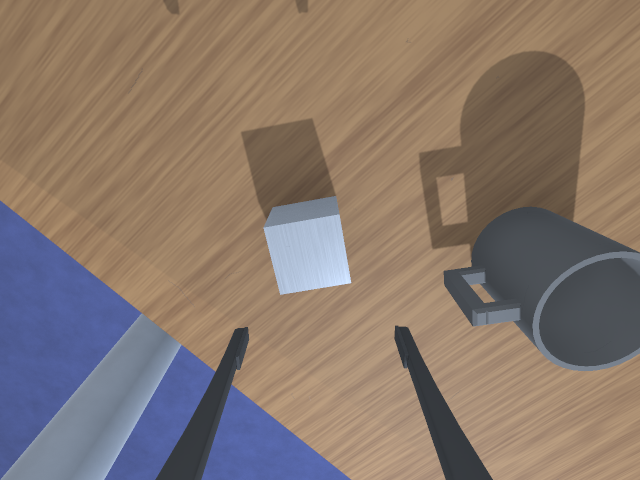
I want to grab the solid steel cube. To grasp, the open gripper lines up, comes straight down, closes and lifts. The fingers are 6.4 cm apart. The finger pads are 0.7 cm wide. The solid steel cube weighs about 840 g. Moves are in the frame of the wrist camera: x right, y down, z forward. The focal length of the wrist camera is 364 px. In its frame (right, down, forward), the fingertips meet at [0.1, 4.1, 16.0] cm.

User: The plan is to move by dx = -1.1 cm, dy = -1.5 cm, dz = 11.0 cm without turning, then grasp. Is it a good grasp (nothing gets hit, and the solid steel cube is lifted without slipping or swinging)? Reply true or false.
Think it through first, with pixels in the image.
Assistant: Open fingertips: [262, 275] and [349, 274]
Their height above the table: 1.7 cm
Way in: clear.
The fingers overlap it by 3.1 cm from their tips.
They meet a corner or a slope.
That's too steep for friction to hold.
Answer: false

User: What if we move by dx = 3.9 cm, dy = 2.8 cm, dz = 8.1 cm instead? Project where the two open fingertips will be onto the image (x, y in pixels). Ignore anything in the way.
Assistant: [332, 344] and [428, 343]

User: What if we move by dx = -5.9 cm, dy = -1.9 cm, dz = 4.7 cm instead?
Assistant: [161, 278] and [274, 277]

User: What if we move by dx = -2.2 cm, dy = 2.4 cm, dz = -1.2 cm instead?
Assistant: [189, 400] and [346, 398]

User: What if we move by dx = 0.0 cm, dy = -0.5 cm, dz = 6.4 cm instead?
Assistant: [269, 298] and [373, 297]

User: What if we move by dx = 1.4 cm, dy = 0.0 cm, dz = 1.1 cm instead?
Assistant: [282, 326] and [418, 325]

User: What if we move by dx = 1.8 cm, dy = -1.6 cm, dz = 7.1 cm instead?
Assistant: [298, 278] and [399, 277]

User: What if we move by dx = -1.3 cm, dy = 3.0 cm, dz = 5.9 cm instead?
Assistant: [246, 358] and [352, 357]
